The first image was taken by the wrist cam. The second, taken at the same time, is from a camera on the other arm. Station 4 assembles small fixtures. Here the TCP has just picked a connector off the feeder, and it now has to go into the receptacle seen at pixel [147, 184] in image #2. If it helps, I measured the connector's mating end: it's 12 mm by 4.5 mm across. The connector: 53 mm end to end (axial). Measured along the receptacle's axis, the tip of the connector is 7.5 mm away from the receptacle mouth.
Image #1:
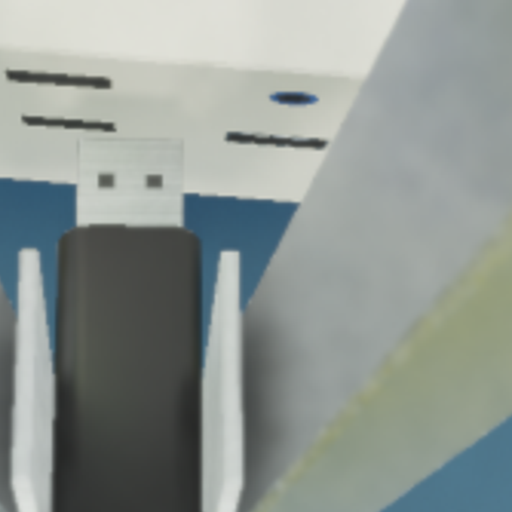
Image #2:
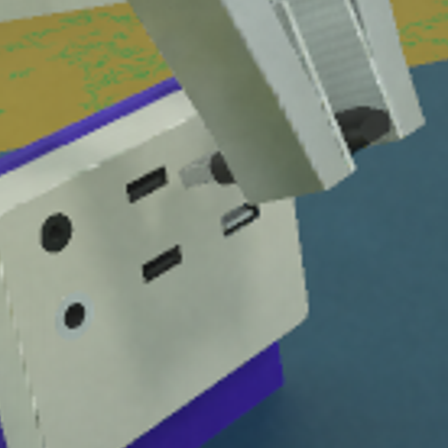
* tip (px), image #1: (130, 148)
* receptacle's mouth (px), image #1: (58, 79)
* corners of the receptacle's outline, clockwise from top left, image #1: (3, 69), (111, 77), (112, 89), (8, 81)
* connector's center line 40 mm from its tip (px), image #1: (127, 473)
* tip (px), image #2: (197, 169)
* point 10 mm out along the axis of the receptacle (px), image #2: (177, 192)
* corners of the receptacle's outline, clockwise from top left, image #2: (125, 185), (164, 164), (168, 183), (129, 204)
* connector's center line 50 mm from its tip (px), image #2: (363, 129)
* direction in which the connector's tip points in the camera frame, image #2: [-0.65, 0.17, 0.74]
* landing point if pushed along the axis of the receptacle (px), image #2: (174, 164)
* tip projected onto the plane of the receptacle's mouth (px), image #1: (136, 82)
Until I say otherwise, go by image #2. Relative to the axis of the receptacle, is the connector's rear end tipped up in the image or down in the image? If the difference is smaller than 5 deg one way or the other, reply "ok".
up
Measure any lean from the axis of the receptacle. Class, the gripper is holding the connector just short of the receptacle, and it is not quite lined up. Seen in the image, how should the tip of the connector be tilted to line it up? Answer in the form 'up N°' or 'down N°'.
up 19°
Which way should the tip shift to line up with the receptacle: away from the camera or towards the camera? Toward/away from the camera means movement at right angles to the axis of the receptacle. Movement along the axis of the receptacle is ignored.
towards
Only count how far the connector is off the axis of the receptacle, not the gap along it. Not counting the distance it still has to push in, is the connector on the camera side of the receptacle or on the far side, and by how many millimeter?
On the far side, 6.9 mm.
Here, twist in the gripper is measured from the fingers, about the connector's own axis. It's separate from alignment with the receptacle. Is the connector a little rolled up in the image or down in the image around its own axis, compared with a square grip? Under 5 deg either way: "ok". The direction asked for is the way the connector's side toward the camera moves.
ok
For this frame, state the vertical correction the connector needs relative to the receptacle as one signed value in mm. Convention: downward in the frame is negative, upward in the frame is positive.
-6.2 mm
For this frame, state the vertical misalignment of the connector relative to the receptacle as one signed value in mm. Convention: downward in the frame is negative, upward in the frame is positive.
+6.2 mm
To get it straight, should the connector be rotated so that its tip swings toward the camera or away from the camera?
Toward the camera
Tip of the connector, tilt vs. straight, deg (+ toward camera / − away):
-7°
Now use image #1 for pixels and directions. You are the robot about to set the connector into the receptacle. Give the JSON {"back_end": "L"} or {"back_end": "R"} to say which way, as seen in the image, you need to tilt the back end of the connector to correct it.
{"back_end": "L"}
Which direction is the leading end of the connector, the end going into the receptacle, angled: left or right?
left
